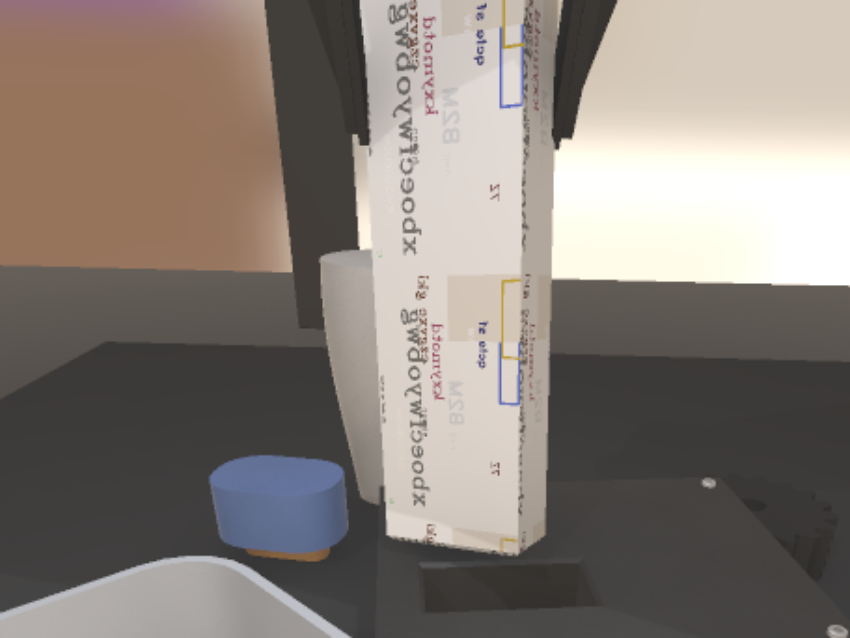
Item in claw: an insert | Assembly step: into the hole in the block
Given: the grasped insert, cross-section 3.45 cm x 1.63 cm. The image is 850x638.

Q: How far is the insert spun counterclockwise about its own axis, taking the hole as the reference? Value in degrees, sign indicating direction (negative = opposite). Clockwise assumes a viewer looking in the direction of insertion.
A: -32

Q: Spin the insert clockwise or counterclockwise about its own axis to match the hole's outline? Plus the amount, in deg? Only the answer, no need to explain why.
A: 32° counterclockwise

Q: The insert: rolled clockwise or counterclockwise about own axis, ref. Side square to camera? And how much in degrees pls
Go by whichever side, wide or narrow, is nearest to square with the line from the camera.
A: 27° clockwise

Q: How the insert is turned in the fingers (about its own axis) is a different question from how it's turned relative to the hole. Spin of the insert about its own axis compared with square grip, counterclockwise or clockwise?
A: Clockwise

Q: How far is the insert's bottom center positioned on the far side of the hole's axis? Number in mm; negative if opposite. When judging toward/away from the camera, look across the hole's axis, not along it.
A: 11.4

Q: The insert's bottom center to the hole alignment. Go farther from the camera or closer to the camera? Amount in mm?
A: 11.4 mm closer

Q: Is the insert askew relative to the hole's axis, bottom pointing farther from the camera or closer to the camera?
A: Closer

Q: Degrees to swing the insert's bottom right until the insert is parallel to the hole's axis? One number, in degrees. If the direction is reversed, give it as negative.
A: -1
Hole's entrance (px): (507,583)
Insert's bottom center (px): (466,539)
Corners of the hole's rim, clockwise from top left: (422,564), (579,559), (598,603), (425,610)
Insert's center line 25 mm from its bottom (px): (464,435)
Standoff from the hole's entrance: 5.3 mm
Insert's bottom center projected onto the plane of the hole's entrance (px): (465,559)
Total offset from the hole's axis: 15.2 mm
